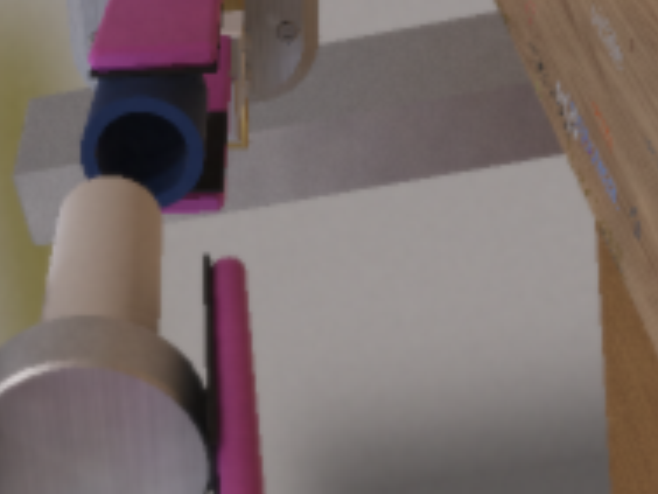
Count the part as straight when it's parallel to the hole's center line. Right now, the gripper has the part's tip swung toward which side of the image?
Left
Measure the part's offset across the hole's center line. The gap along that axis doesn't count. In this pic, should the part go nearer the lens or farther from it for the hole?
Farther
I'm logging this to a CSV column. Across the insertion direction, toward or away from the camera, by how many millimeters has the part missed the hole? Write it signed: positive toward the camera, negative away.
2.8
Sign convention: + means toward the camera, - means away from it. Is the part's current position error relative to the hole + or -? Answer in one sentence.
The error is +.
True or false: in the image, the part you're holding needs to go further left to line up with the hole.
False
